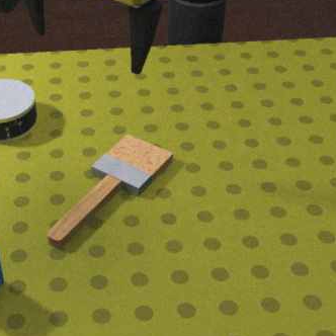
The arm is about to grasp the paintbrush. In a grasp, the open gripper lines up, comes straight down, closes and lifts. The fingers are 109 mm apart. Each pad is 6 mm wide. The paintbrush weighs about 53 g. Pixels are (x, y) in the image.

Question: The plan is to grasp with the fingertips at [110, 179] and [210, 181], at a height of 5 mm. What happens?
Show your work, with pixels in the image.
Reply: Way in: a finger hits the paintbrush at [105, 173].
Answer: A finger hits the paintbrush on the way in.
